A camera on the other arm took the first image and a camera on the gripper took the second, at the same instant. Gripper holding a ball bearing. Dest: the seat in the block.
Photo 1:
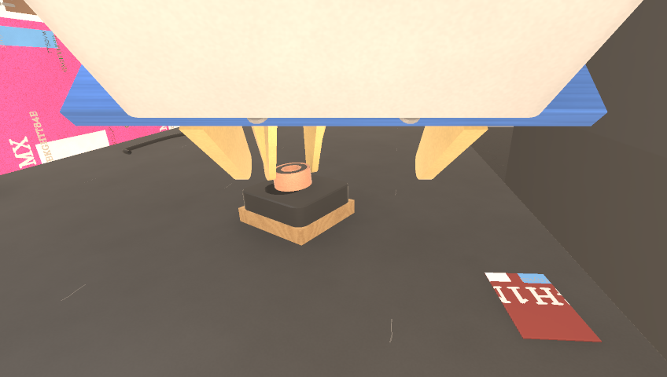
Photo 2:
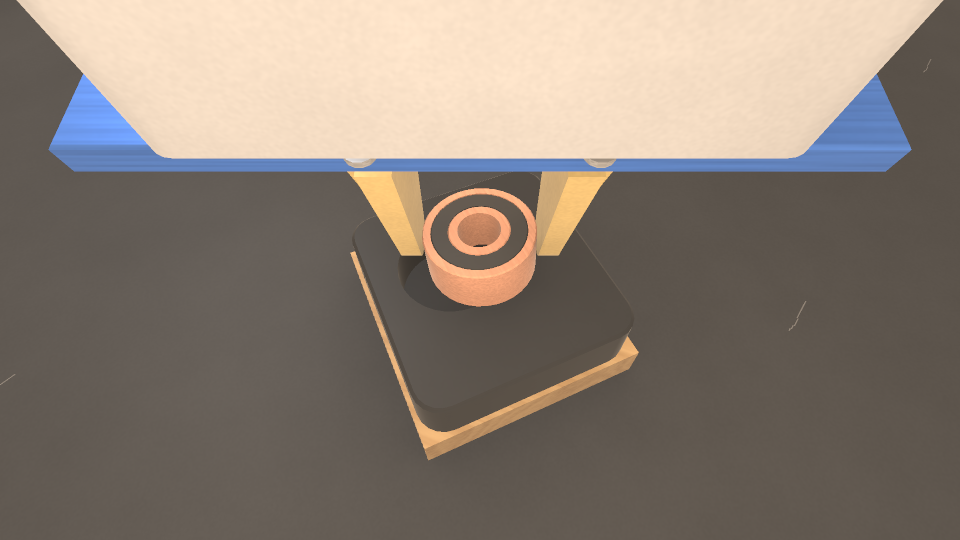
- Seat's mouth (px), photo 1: (283, 187)
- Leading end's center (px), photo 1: (293, 184)
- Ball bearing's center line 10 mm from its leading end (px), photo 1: (291, 171)
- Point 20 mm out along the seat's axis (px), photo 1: (281, 160)
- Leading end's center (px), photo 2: (482, 260)
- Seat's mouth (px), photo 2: (451, 264)
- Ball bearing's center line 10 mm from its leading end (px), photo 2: (479, 235)
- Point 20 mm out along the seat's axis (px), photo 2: (447, 211)
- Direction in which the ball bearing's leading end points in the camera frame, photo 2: [0.06, 0.57, 0.82]
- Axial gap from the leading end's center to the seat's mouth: 0.9 mm
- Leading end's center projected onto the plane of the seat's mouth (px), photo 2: (482, 262)
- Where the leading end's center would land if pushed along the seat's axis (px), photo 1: (293, 185)

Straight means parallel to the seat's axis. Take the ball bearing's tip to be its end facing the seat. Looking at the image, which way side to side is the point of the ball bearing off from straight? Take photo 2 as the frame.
Right

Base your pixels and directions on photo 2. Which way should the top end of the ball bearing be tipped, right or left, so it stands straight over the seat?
It should be tipped right.

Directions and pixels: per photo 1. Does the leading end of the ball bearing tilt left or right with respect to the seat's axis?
Right

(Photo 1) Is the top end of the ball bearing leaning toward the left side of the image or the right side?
Left side

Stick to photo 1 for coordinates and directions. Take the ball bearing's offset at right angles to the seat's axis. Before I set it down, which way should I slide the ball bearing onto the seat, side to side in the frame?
Left
